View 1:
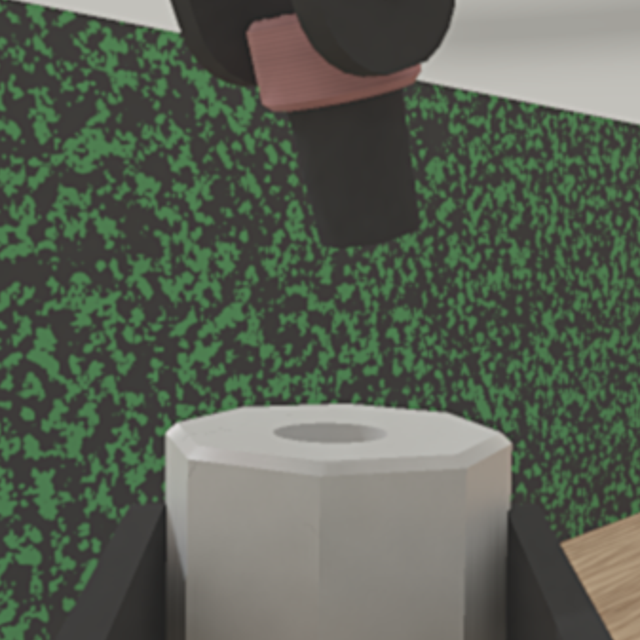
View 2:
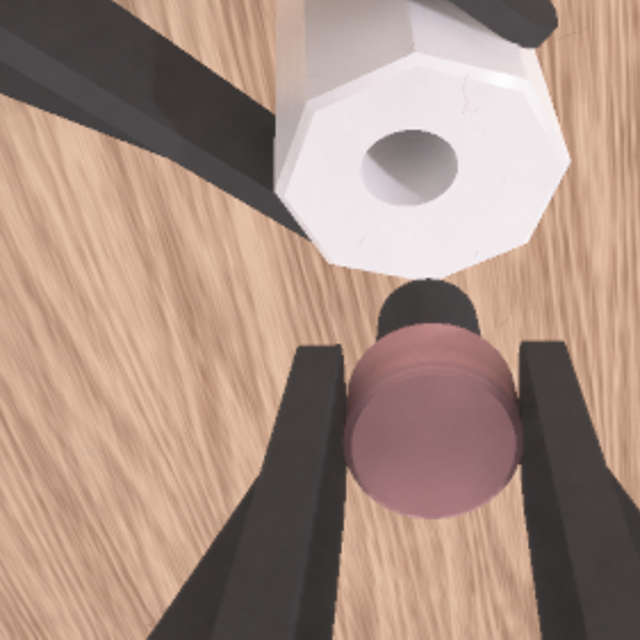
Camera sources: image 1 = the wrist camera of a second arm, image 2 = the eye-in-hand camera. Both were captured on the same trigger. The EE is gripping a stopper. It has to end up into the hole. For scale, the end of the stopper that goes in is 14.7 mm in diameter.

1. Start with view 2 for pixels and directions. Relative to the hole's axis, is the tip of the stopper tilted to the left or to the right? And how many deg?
Right, 2 degrees

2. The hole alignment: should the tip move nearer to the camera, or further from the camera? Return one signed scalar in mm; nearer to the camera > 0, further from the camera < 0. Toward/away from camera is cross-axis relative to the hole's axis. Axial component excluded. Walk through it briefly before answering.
View 2: tip at [427, 323], hole at [409, 169]
View 1: tip at [370, 232], hole at [330, 432]
Let g be the gap along the axis, d the offset away from view 2's camera, and s the offset to the right in view 2
s ≈ -0.4 mm
In view 2 it looks 21.2 mm out along the axis: 0.63 g + 0.77 d = 21.2
In view 1 it looks 26.3 mm out along the axis: 0.98 g + 0.12 d + 0.13 s = 26.3
Solving: g = 26.1 mm, d = 6.1 mm
Answer: 6.1

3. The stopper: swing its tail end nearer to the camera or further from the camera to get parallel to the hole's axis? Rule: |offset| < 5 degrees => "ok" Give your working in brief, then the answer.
Tip at [427, 323]
20 mm back along its center line: [431, 403]
If it were straight, that would be at [444, 444]
The difference has a component of 34.9 px nearer to the camera
At about 5.32 px/mm, that's 34.9 / 5.32 = 6.6 mm
Its tail end leans asin(6.6 / 20) = 19° that way, so its tip points further from the camera
Answer: Further
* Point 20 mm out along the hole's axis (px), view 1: [333, 277]
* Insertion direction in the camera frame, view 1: [-0.01, 1.00, 0.04]
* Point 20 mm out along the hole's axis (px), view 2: [422, 260]
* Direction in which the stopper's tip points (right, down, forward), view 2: [-0.02, -0.29, 0.96]
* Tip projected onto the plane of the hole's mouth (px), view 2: [410, 199]
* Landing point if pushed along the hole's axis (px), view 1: [366, 427]
